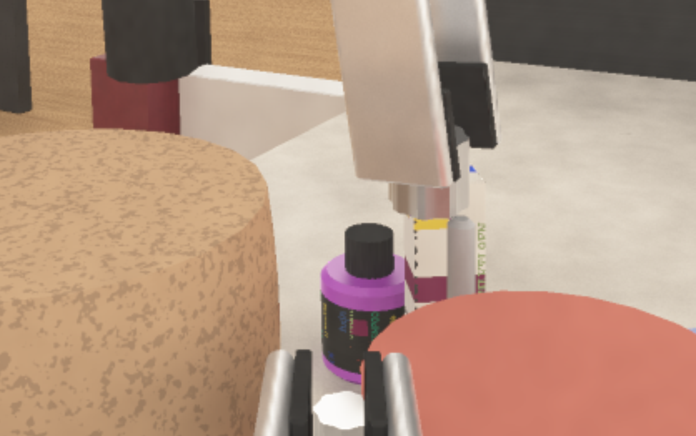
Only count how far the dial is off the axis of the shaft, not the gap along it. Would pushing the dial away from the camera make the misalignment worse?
Yes
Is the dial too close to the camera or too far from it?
Too far
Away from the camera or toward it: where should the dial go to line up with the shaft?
Toward it
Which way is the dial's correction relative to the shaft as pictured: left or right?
Right
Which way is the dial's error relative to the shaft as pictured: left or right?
Left
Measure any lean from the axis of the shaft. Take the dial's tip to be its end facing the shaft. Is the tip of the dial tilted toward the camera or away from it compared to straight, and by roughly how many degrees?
Away from the camera, 4.9°
